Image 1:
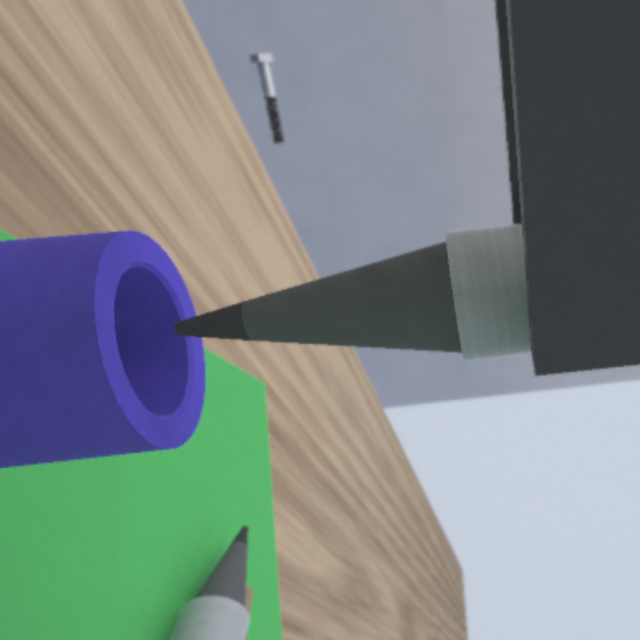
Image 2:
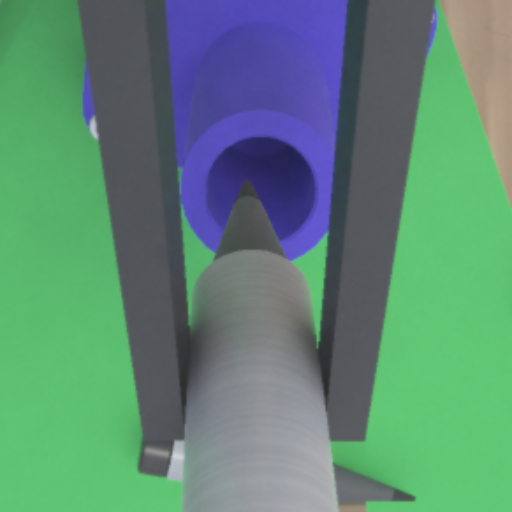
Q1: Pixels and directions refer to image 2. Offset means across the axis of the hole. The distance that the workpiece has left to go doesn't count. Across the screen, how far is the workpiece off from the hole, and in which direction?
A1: 2.5 mm to the left
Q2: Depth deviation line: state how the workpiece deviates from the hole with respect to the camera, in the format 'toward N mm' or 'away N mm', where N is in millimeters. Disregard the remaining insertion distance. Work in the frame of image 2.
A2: toward 4.2 mm
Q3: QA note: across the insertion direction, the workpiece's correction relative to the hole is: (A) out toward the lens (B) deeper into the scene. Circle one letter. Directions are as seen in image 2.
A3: B
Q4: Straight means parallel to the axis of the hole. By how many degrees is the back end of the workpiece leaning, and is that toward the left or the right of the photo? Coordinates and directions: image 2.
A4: 1.6°, toward the right.
